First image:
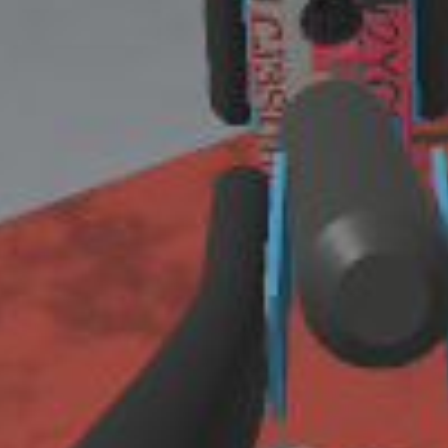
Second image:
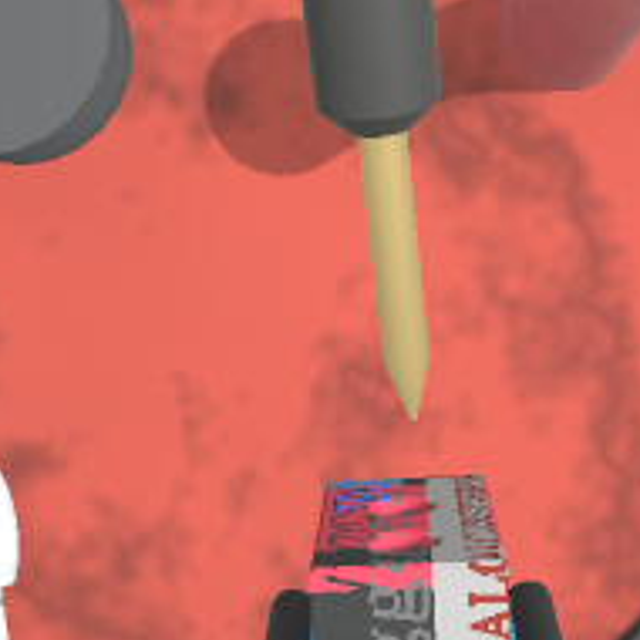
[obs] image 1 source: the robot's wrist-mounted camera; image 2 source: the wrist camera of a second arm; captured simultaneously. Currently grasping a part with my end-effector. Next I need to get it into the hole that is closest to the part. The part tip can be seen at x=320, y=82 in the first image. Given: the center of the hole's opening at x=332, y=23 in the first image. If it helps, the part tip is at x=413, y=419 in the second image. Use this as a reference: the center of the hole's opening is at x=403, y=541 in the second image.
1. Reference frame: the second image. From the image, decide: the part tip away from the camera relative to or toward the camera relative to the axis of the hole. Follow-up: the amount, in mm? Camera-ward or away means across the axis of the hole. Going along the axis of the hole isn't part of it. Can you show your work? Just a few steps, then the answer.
The second image: tip at x=413, y=419, hole at x=403, y=541
The first image: tip at x=320, y=82, hole at x=332, y=23
Let g be the gap along the axis, d the offset away from the second image's camera, and s the offset to the right in the second image
s ≈ 1.2 mm
In the second image it looks 9.7 mm out along the axis: 0.96 g + 0.27 d = 9.7
In the first image it looks 5.3 mm out along the axis: 0.43 g + 0.9 d + 0.03 s = 5.3
Solving: g = 9.8 mm, d = 1.2 mm
Final answer: away, 1.2 mm
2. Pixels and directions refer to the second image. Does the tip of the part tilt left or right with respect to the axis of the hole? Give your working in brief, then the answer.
Tip at x=413, y=419
30 mm back along its center line: x=373, y=53
If it were straight, that would be at x=396, y=37
The difference has a component of 24.0 px left
At about 13.46 px/mm, that's 24.0 / 13.46 = 1.8 mm
Its back end leans asin(1.8 / 30) = 3° that way, so its tip points right
Final answer: right
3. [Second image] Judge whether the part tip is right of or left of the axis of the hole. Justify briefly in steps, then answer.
Tip at x=413, y=419, hole at x=403, y=541
Gap along the axis ≈ 9.7 mm
Pushed straight in, it lands at x=418, y=536
Its miss has a component of 15.2 px right
Scale that way ≈ 12.43 px/mm
Offset = 15.2 / 12.43 = 1.2 mm
Final answer: right
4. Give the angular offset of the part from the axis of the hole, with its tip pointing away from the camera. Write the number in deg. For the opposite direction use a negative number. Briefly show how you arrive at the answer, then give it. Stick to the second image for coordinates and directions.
If it were straight, the part would be seen about 79° from end-on
It's seen about 61° from end-on
Its back end leans 79 - 61 = 18° toward the camera, so its tip points away from the camera
Final answer: 18
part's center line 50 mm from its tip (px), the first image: x=355, y=203
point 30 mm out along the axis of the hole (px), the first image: x=334, y=181
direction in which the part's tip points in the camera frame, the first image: [-0.01, -0.05, 1.00]
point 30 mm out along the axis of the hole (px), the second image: x=386, y=164
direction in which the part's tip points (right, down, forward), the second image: [0.12, 0.89, 0.44]
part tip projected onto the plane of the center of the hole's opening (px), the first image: x=320, y=36
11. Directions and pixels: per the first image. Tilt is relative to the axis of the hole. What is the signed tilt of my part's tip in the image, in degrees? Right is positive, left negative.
-3°
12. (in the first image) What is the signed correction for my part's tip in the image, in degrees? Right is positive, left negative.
3°
